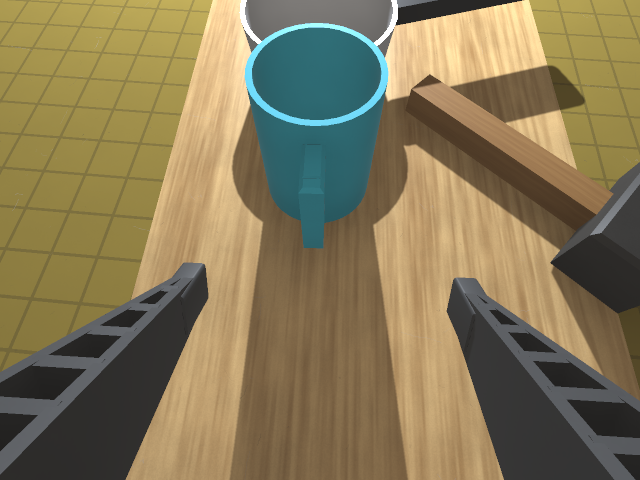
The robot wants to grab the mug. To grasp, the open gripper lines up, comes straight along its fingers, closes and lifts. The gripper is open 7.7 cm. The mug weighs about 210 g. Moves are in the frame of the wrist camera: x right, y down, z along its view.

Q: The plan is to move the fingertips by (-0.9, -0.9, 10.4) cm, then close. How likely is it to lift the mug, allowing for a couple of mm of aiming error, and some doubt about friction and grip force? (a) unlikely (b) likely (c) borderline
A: c

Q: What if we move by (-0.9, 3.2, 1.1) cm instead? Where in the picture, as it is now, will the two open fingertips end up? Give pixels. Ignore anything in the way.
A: (192, 370) and (413, 384)

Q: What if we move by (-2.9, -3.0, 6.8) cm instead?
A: (188, 205) and (342, 213)
